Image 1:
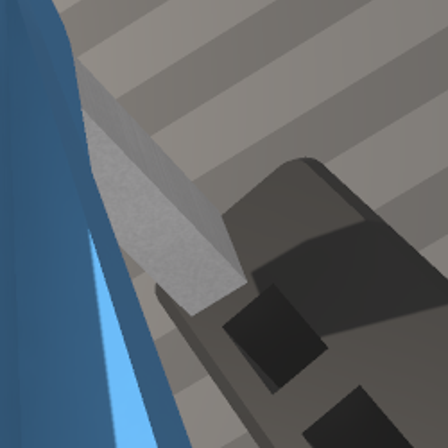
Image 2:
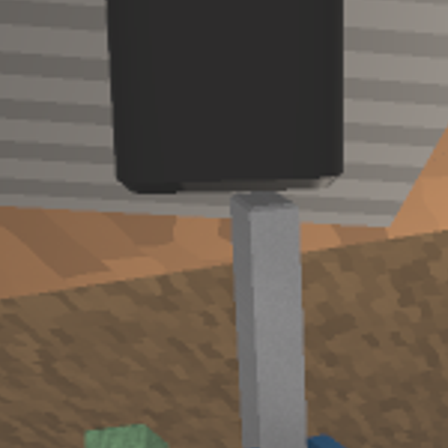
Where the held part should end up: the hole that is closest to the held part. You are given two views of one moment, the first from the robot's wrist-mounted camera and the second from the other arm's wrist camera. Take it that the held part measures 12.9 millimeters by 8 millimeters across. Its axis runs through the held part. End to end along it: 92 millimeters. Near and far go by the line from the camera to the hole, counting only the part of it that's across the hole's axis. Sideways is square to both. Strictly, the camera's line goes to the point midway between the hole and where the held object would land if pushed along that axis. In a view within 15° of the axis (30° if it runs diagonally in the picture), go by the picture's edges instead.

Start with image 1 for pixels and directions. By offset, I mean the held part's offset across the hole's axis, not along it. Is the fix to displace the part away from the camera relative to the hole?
No
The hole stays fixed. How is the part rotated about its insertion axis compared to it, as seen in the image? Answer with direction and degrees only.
clockwise 13 degrees
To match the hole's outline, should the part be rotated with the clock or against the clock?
against
